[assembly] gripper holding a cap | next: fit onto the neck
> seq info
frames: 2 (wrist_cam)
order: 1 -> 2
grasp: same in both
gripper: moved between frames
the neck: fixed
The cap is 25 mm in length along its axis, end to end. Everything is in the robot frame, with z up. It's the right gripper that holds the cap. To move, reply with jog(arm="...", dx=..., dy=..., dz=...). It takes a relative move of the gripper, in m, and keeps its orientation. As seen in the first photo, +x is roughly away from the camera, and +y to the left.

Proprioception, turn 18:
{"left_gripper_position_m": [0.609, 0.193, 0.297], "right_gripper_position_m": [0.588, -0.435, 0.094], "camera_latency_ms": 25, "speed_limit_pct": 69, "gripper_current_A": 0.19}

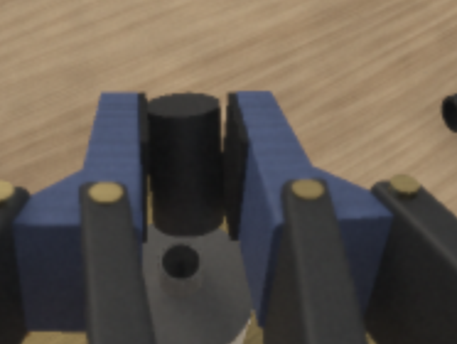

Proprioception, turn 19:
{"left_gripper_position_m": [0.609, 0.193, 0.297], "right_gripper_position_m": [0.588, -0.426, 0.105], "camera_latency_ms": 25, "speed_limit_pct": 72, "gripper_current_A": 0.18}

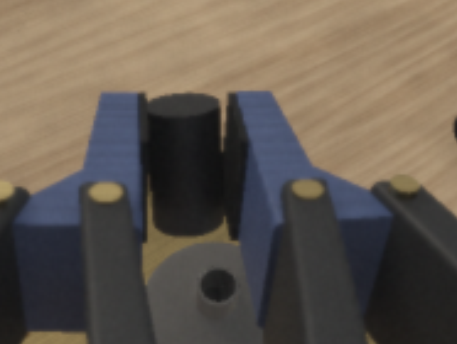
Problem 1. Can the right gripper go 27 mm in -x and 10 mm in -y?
jog(arm="right", dx=-0.027, dy=-0.010, dz=0.000)

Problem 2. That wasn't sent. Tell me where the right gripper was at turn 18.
[0.588, -0.435, 0.094]
